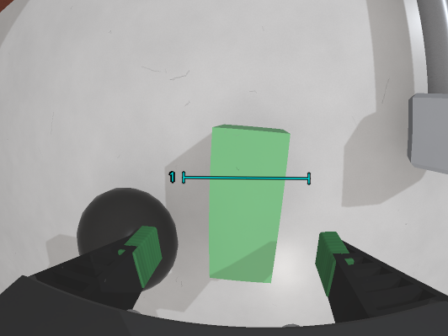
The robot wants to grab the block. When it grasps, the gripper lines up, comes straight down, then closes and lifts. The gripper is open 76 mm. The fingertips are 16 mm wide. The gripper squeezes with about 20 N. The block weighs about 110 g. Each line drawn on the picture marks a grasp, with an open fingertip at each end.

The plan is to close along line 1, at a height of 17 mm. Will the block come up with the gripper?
Yes
